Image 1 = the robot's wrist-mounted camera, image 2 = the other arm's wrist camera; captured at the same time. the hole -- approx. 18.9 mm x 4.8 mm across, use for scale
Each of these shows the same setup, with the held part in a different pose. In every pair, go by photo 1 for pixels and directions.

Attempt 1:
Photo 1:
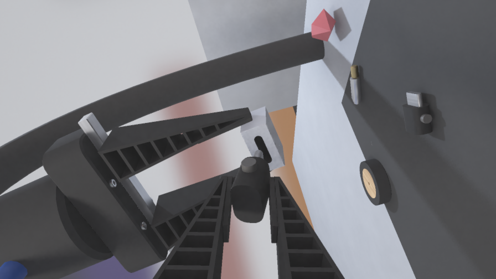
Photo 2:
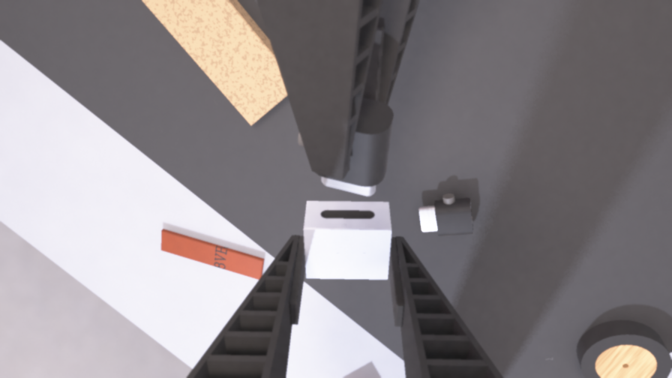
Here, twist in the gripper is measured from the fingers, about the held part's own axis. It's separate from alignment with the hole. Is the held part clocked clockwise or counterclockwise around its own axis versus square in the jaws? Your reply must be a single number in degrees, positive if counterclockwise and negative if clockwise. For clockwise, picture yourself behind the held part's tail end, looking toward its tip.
8
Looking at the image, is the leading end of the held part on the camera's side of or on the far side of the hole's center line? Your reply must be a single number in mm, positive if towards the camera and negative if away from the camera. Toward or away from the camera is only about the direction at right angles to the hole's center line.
-0.7
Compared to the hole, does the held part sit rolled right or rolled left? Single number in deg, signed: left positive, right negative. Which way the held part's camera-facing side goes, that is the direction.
-16
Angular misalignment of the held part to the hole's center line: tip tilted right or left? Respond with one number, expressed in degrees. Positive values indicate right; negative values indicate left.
12
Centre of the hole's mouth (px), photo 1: [263, 149]
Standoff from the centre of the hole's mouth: 13.2 mm

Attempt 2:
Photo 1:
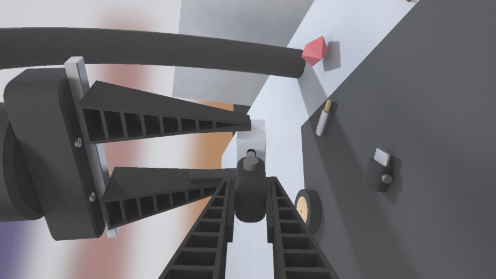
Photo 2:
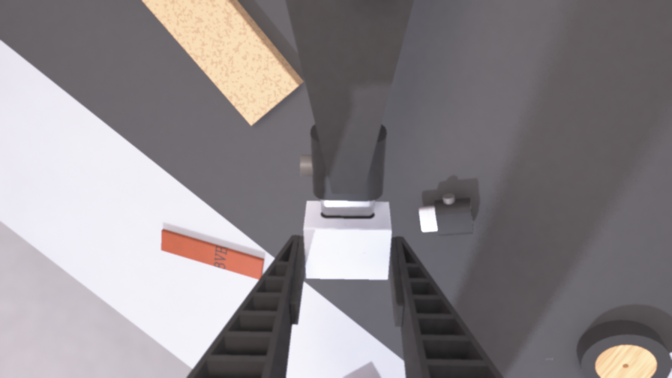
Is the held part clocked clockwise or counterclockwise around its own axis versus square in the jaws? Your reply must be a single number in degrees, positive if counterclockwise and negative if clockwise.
0
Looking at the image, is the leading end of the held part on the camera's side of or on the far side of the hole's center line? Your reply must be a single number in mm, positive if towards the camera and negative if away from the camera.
0.0
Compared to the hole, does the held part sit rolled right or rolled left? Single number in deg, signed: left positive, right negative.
0
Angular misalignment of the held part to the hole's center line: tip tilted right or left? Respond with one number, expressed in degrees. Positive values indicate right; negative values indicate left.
0
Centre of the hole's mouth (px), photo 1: [251, 163]
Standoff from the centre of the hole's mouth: 1.2 mm

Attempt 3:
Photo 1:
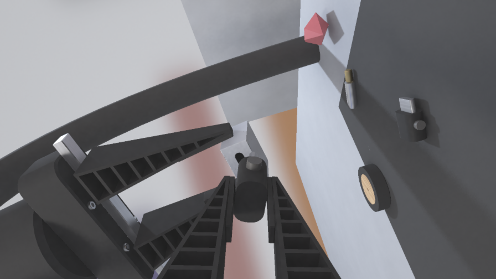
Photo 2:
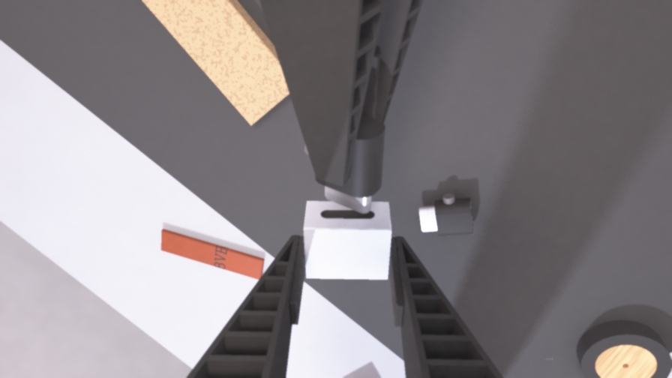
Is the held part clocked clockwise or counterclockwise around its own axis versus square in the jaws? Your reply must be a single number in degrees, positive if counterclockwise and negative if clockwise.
-6
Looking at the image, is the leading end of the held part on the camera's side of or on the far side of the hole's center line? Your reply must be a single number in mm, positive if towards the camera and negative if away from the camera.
1.9
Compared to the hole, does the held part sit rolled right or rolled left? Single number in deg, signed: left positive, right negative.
-32
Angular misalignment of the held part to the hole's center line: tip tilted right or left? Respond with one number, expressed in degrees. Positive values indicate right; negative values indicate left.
0
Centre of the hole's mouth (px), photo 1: [245, 166]
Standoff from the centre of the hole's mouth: 1.8 mm

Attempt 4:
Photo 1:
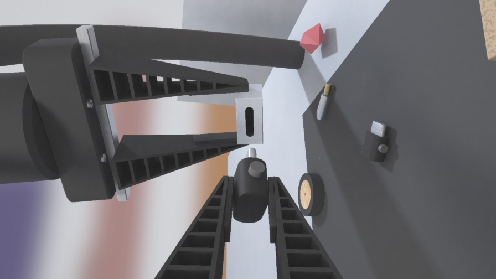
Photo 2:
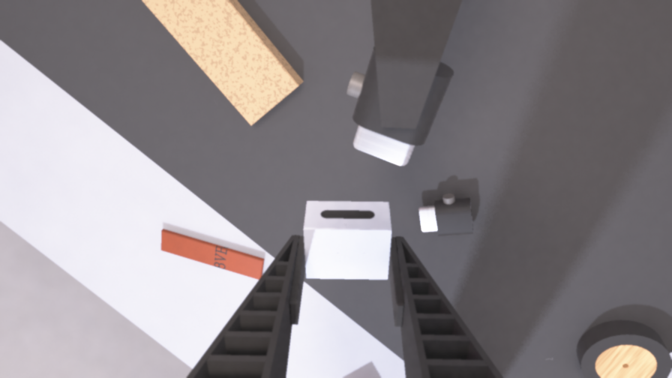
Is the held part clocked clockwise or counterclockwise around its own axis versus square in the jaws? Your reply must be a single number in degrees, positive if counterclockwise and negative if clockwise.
-14
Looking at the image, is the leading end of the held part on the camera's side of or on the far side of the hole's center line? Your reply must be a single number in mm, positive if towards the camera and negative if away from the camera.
-9.9
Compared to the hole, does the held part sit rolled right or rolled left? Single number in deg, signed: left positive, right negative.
-15
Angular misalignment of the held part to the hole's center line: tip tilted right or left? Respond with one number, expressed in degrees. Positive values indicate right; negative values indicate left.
-3
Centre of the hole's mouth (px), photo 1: [249, 122]
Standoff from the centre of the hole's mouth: 24.9 mm

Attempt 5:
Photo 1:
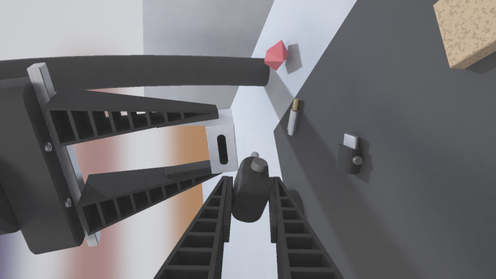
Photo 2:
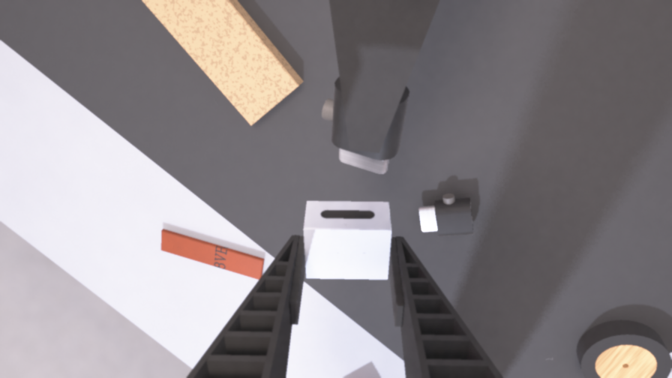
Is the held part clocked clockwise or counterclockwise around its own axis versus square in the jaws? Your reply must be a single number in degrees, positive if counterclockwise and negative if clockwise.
-17
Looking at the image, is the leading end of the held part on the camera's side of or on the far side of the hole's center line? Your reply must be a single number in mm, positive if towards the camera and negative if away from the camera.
-5.7
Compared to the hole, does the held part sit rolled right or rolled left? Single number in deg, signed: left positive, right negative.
-22
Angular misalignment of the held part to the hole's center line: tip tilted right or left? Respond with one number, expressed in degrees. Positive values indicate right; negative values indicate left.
7
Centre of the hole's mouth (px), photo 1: [222, 149]
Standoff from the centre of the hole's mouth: 11.2 mm
